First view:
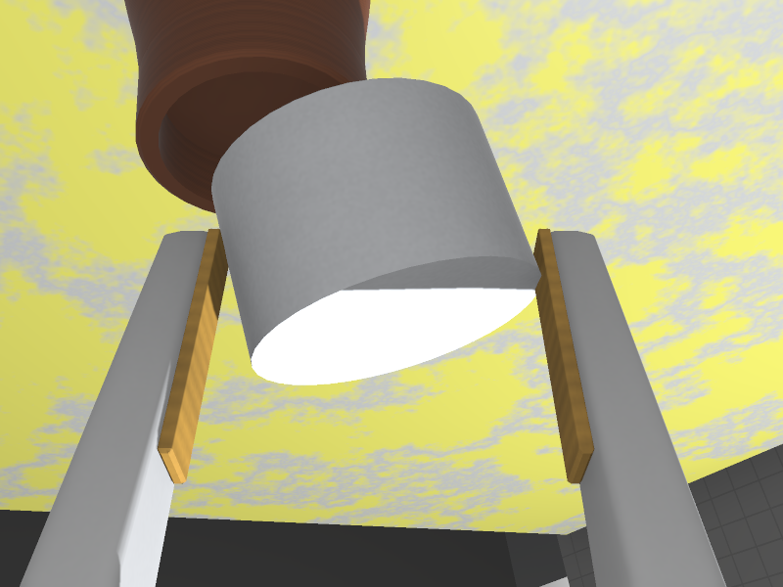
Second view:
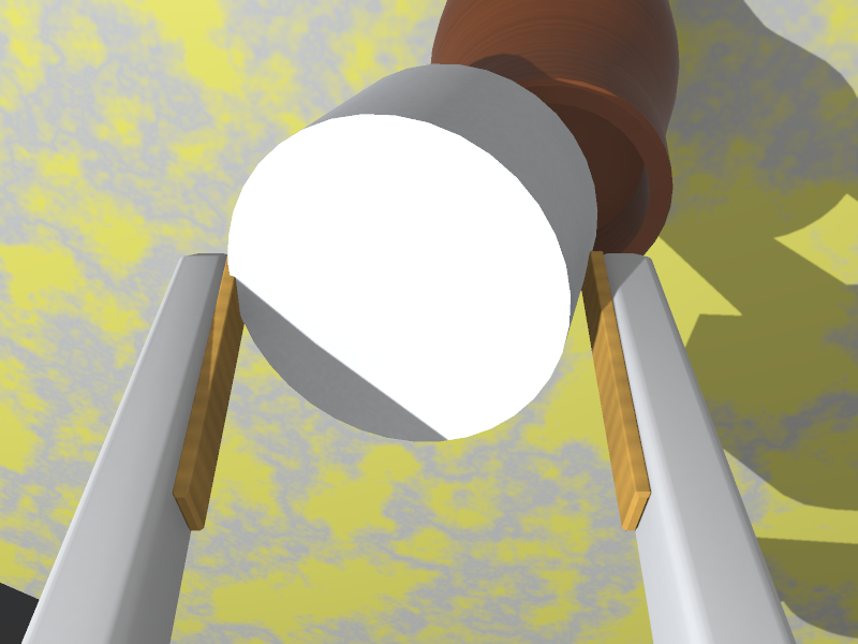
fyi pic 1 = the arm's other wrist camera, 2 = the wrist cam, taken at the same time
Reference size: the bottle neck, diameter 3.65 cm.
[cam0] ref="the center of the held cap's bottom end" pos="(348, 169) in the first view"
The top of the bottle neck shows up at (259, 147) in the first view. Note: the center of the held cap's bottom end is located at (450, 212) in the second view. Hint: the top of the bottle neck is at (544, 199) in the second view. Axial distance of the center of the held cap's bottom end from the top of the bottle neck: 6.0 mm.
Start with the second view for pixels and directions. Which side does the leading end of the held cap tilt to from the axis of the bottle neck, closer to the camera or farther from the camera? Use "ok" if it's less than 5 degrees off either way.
Farther
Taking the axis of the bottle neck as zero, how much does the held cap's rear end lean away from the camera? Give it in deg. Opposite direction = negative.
-10
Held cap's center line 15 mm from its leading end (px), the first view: (376, 255)
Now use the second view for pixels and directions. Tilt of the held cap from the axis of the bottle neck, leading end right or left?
Right
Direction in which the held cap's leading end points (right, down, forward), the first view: [-0.28, -0.89, 0.36]
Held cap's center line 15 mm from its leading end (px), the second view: (419, 253)
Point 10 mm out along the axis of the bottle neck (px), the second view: (542, 236)
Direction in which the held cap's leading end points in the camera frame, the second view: [0.28, -0.46, 0.84]
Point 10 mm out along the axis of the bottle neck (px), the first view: (262, 197)
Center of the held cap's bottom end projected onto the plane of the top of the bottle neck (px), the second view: (455, 191)
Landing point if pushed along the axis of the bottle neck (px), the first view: (344, 140)
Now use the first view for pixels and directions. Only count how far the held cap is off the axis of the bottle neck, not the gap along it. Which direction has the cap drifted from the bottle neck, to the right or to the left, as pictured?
It has drifted to the right.
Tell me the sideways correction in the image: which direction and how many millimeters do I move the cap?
Left, 13.3 mm
